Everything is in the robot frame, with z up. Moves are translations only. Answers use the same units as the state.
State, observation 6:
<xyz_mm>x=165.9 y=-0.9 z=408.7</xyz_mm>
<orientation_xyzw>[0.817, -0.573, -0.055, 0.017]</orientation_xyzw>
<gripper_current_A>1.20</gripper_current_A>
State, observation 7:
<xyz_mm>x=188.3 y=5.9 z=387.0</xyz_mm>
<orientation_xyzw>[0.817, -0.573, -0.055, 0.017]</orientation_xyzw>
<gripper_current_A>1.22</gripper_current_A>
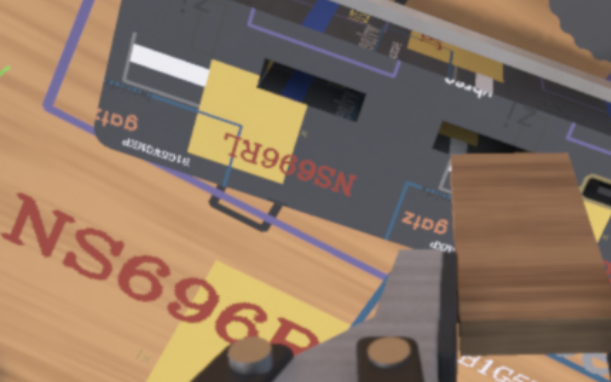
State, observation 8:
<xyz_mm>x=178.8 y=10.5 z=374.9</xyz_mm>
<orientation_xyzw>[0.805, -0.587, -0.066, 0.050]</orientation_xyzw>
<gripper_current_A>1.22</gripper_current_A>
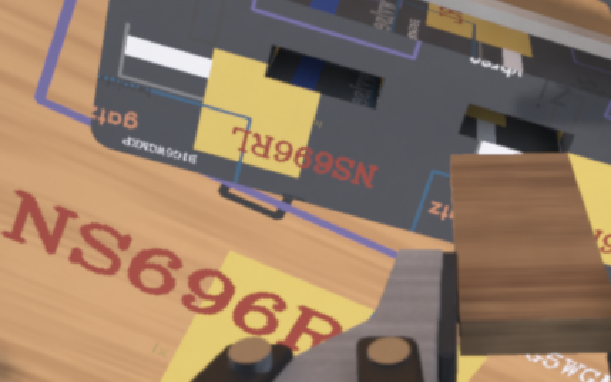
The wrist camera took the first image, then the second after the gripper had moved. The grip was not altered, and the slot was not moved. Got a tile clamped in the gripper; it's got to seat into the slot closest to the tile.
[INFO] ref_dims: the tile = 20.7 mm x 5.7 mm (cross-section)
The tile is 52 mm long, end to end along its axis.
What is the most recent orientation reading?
[0.805, -0.587, -0.066, 0.050]
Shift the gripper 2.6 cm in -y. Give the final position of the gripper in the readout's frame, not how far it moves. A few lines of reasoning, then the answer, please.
Now at x=178.8 y=10.5 z=374.9
Move by x=0.0 y=-26.0 z=0.0
x: 178.8 + 0.0 = 178.8
y: 10.5 - 26.0 = -15.5
z: 374.9 + 0.0 = 374.9
Answer: x=178.8 y=-15.5 z=374.9
